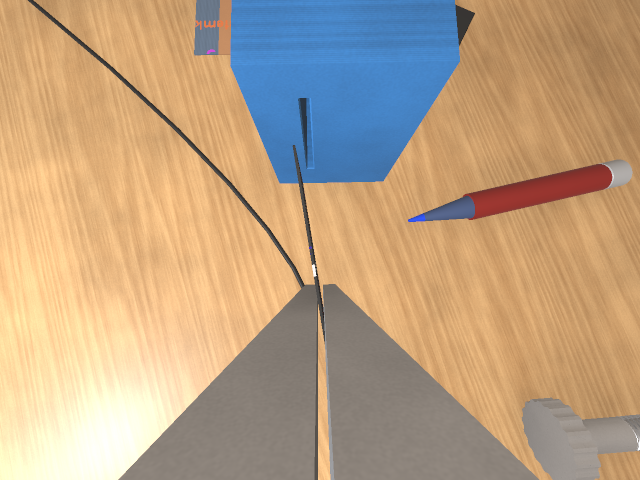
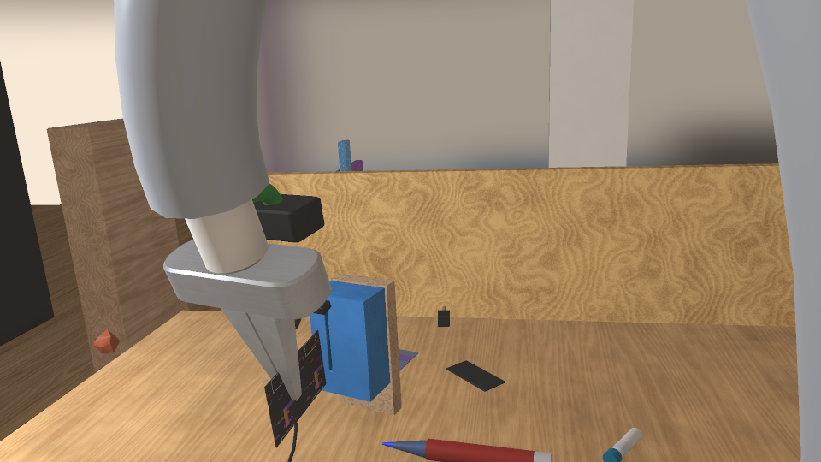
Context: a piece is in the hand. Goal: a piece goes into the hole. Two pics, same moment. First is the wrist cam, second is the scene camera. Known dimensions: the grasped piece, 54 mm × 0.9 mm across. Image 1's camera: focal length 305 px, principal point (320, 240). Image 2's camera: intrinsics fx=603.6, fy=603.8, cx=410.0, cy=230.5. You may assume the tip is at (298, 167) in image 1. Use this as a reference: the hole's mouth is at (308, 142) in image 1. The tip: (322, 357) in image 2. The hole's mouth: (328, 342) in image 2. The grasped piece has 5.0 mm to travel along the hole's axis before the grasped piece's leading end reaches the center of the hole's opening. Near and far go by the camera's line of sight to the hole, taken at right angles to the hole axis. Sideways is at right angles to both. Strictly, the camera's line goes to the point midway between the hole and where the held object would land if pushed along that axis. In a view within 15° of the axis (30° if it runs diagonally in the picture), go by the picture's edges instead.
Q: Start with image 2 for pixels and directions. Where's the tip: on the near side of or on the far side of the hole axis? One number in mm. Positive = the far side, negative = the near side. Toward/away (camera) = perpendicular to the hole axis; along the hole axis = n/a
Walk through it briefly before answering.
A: Image 2: tip at (322, 357), hole at (328, 342)
Image 1: tip at (298, 167), hole at (308, 142)
Let g be the gap along the axis, d the offset away from image 2's camera, and s the offset downward in image 2
s ≈ 7.3 mm
In image 2 it looks 11.8 mm out along the axis: 0.68 g + 0.73 d - 0.01 s = 11.8
In image 1 it looks -4.2 mm across the axis (right is positive): -0.77 d + 0.64 s = -4.2
Solving: g = 5.1 mm, d = 11.5 mm
So: 11.5

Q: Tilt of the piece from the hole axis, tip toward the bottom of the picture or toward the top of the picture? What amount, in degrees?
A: 9° up

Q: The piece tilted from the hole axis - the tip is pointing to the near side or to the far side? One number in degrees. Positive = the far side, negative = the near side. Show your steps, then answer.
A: Tip at (322, 357)
50 mm back along its center line: (294, 390)
If it were straight, that would be at (285, 383)
The difference has a component of 2.4 px to the near side
At about 0.88 px/mm, that's 2.4 / 0.88 = 2.7 mm
Its rear end leans asin(2.7 / 50) = 3° that way, so its tip points to the far side
So: 3

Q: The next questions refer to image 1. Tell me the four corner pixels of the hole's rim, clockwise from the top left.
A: (299, 99), (309, 99), (313, 168), (307, 168)

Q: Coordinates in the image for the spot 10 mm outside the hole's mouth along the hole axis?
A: (308, 167)

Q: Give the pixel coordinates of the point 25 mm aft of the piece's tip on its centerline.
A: (308, 225)

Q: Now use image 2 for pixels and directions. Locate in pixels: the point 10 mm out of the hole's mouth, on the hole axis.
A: (321, 346)

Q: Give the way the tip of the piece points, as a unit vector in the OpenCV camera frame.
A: [0.32, -0.34, 0.88]

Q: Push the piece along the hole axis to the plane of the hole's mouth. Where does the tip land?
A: (325, 354)

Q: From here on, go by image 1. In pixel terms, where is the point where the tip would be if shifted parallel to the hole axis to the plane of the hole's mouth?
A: (298, 156)
